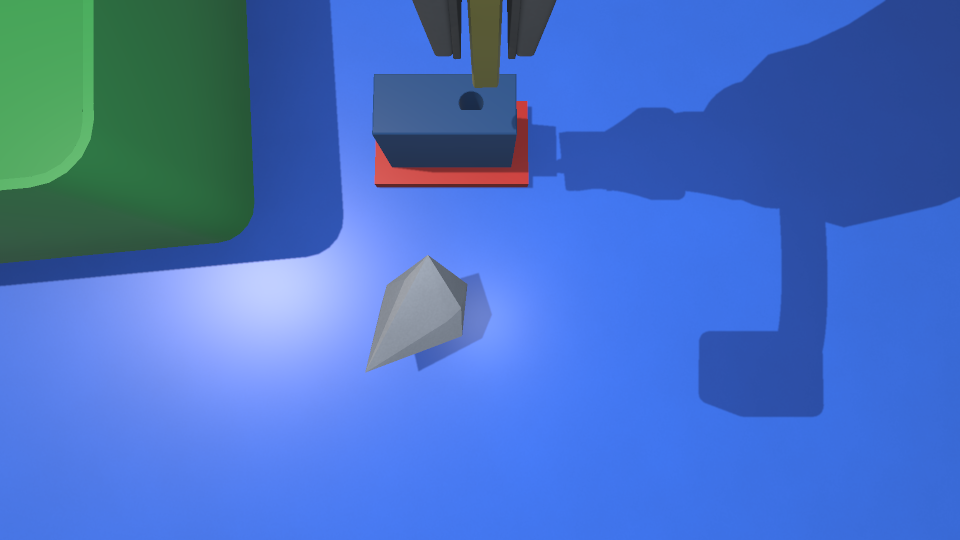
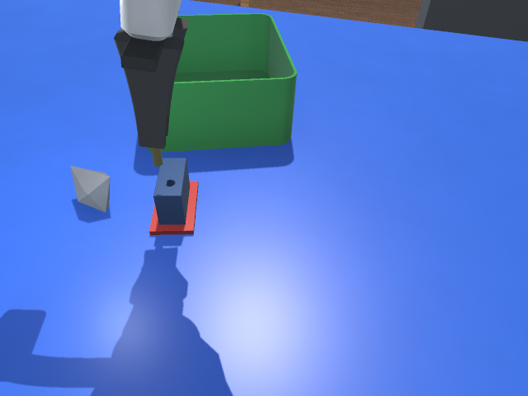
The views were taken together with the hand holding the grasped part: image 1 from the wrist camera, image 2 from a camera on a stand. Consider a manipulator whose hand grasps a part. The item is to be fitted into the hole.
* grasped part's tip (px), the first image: (485, 80)
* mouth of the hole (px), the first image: (471, 102)
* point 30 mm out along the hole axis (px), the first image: (467, 42)
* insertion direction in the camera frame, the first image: [0.00, 0.11, 0.99]
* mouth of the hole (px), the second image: (169, 183)
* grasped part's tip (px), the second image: (157, 163)
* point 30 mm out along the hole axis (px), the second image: (164, 150)
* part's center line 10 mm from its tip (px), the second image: (155, 151)
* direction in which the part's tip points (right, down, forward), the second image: [-0.04, 0.74, 0.67]
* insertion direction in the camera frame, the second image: [-0.03, 0.74, 0.68]
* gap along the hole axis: 22 mm
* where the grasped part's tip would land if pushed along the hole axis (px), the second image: (161, 187)
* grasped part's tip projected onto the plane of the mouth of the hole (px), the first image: (485, 118)
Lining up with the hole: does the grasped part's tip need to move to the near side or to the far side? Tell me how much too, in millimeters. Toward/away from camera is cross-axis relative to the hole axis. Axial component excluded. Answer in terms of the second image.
far side, 3 mm
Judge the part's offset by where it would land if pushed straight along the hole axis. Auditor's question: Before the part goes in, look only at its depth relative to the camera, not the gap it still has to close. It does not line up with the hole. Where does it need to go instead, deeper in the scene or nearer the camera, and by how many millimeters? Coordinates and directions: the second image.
Deeper in the scene, 3 mm
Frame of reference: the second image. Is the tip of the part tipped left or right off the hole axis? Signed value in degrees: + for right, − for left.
-1
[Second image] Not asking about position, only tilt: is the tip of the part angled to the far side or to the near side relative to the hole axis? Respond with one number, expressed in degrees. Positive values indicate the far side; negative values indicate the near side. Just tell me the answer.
0
